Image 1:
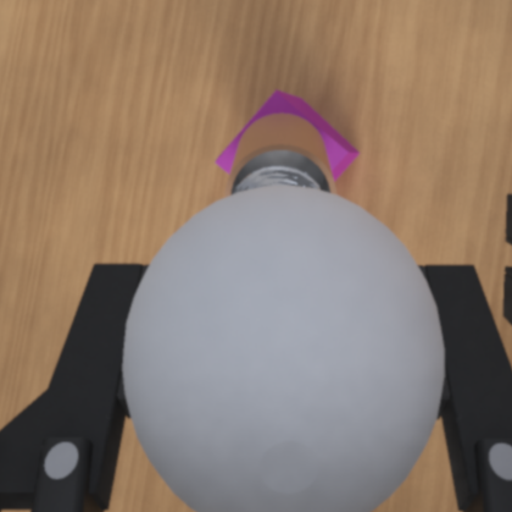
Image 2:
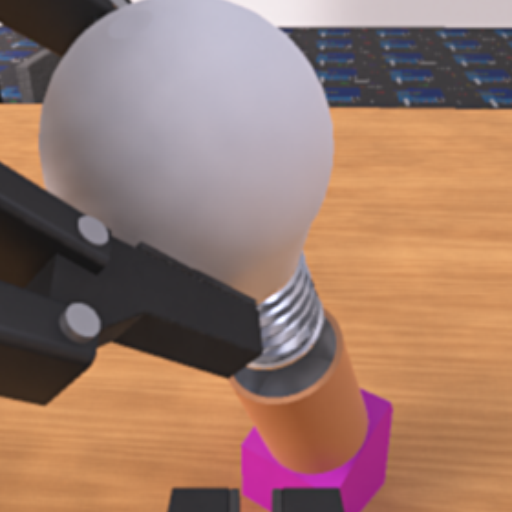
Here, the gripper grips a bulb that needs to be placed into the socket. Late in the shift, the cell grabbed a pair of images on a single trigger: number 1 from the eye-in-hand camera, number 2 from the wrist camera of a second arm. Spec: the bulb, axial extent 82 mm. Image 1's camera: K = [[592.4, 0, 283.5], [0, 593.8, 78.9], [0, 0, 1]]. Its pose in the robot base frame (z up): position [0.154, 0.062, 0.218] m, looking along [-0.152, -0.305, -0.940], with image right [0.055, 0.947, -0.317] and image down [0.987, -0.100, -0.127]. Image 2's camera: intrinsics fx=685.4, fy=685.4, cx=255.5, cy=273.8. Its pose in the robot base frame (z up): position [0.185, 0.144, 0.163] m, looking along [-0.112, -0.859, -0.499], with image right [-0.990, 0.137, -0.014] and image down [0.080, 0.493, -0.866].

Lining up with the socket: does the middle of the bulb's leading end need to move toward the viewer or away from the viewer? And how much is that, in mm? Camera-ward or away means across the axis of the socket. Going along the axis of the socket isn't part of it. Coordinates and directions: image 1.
0.0 mm
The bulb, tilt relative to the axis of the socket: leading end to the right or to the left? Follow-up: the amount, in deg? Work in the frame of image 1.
2° left
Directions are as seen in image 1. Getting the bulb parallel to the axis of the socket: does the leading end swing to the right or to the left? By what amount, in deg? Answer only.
2° right
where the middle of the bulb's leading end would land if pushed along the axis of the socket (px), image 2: (281, 346)
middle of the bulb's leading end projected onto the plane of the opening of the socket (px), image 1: (278, 198)
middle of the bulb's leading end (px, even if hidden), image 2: (271, 324)
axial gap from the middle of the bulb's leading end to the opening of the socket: 9.3 mm
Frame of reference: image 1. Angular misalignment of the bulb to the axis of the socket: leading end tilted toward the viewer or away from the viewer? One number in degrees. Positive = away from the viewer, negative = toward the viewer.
0
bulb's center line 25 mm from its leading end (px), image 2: (241, 260)
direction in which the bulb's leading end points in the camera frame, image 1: [-0.03, -0.16, 0.99]
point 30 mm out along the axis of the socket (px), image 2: (247, 272)
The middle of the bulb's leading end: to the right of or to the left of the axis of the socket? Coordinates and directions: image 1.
left
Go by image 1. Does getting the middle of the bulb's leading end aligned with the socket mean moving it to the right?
yes
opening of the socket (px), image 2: (281, 348)
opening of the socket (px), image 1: (280, 199)
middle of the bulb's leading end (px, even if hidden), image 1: (277, 211)
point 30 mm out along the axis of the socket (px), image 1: (279, 246)
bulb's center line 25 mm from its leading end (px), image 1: (279, 255)
